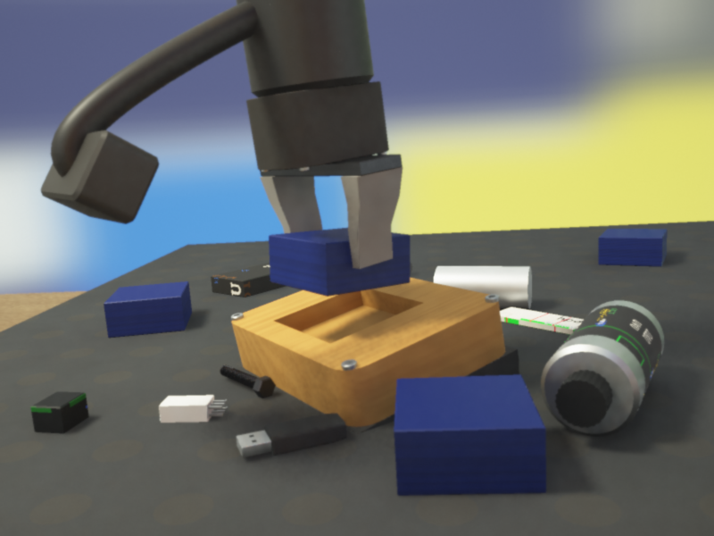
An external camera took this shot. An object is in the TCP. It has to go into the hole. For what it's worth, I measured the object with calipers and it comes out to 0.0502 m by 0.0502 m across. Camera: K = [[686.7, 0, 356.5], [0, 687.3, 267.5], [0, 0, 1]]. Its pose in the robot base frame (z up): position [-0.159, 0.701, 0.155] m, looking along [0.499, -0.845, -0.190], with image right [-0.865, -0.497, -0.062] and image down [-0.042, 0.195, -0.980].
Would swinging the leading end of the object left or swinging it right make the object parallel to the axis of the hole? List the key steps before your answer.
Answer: Leading end at (339, 282)
20 mm back along its center line: (338, 243)
If it were straight, that would be at (331, 244)
The difference has a component of 7.1 px right
At about 2.02 px/mm, that's 7.1 / 2.02 = 3.5 mm
Its tail end leans asin(3.5 / 20) = 10° that way, so its leading end points left
Final answer: right
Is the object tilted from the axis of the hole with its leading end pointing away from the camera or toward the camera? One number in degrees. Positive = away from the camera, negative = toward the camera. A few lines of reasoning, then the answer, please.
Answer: If it were straight, the object would be seen about 73° from end-on
It's seen about 80° from end-on
Its tail end leans 80 - 73 = 7° away from the camera, so its leading end points toward the camera
Final answer: -7
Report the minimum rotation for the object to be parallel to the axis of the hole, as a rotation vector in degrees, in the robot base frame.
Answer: [-11, 5, 0]
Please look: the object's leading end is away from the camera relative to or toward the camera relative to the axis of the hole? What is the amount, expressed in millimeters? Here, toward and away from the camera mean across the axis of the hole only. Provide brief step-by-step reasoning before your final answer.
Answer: Leading end at (339, 282), hole at (346, 311)
Gap along the axis ≈ 18.2 mm
Pushed straight in, it lands at (346, 316)
Its miss has a component of 4.3 px toward the camera
Scale that way ≈ 0.64 px/mm
Offset = 4.3 / 0.64 = 6.7 mm
Final answer: 6.7 mm toward
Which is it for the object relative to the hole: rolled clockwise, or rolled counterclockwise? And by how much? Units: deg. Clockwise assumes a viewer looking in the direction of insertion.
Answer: 3 degrees counterclockwise
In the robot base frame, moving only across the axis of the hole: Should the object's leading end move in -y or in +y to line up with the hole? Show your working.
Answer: Move right ≈ 0.7 mm, along [-0.82, -0.55, 0.13]
Move away from the camera ≈ 6.7 mm, along [0.56, -0.82, 0.08]
y: 0.7 × -0.55 + 6.7 × -0.82 = -5.9 mm
Final answer: -y
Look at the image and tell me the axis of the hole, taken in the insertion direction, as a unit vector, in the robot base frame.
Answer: [-0.07, -0.14, -0.99]
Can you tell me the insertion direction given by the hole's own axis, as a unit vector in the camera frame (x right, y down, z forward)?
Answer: [0.19, 0.94, 0.27]
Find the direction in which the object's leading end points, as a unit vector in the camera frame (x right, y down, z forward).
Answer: [0.02, 0.99, 0.16]
